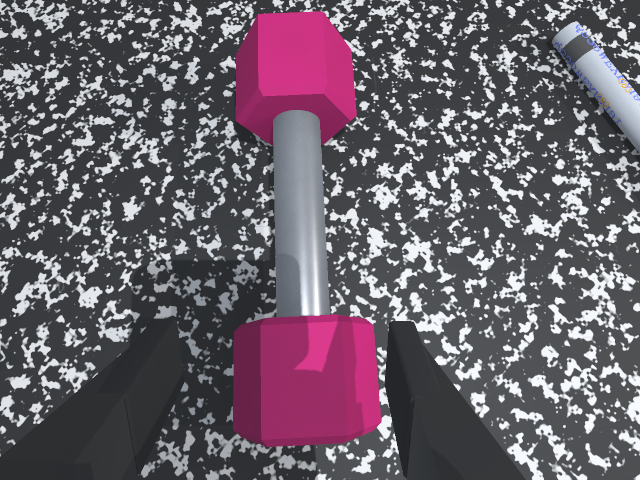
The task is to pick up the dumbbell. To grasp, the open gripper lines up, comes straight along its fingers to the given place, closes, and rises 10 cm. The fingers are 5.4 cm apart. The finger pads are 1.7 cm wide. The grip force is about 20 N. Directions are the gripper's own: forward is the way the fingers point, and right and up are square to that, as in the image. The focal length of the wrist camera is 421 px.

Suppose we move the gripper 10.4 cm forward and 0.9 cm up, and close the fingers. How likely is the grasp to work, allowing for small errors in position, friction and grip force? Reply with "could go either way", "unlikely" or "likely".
could go either way

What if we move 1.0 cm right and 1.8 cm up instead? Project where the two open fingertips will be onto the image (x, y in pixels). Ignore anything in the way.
(213, 288) and (430, 291)

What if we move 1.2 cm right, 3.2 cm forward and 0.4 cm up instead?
(247, 285) and (410, 286)
